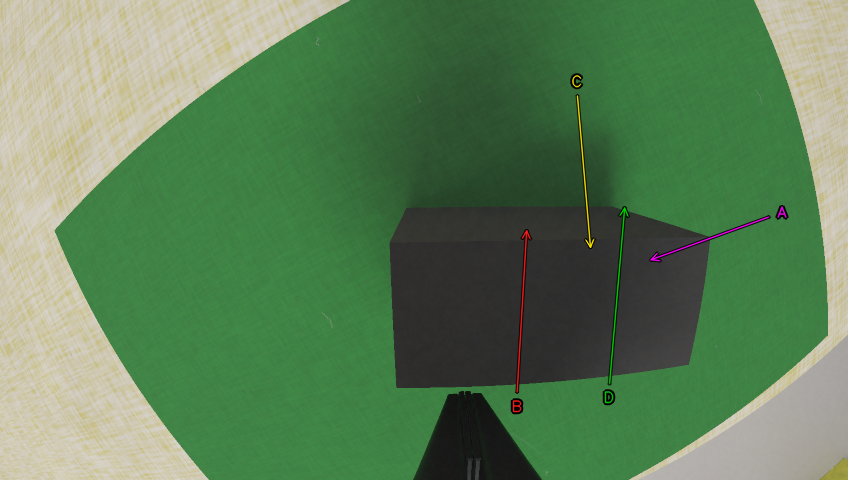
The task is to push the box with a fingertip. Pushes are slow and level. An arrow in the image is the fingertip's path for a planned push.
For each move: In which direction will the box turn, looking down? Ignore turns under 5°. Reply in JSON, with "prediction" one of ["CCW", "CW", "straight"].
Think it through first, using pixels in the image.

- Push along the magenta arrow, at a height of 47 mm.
Center of mass: [533, 277]
Path: [768, 216] to [651, 259]
Looking along the push, its line passes 1 mm left of the center of mass.
That leaves almost no lever to turn it.
Answer: {"prediction": "straight"}
